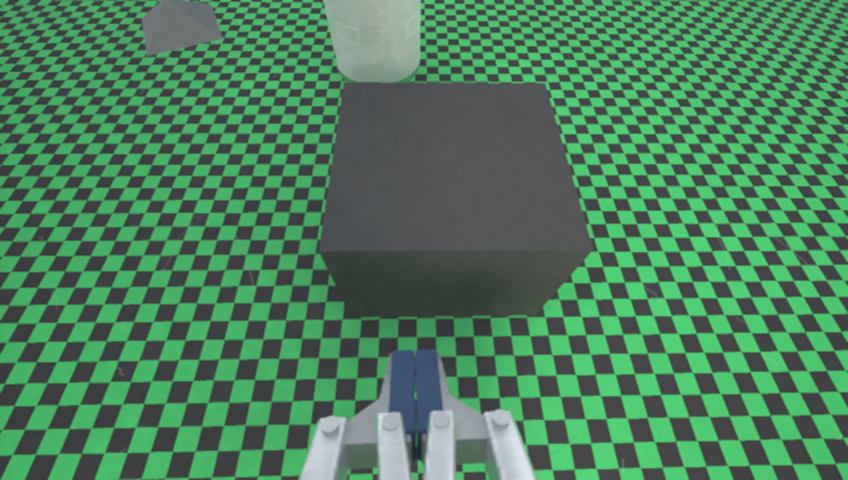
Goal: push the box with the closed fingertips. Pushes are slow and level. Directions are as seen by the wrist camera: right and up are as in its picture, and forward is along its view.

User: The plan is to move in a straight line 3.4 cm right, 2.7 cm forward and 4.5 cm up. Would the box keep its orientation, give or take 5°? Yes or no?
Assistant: No
